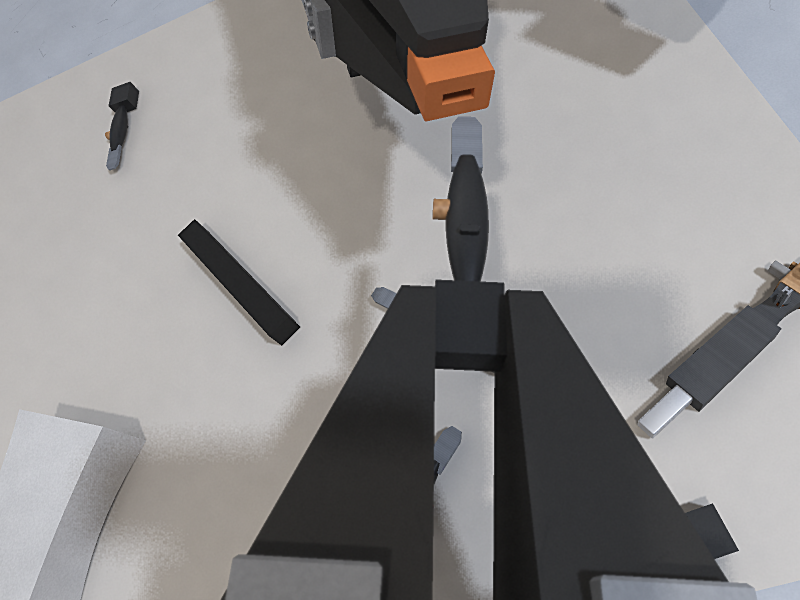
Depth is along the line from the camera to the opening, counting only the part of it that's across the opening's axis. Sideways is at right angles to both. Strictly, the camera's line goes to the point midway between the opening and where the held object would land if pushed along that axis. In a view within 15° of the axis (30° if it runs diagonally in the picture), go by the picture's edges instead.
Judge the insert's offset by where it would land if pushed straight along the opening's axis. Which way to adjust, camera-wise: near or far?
Near.
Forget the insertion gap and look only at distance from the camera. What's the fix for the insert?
Move it toward the camera.
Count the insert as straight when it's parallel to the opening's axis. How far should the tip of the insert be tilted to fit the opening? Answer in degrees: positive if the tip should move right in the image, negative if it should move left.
-17°
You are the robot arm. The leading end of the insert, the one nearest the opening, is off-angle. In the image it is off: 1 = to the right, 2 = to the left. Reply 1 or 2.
1
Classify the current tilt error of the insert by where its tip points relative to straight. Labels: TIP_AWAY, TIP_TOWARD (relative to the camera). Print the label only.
TIP_AWAY
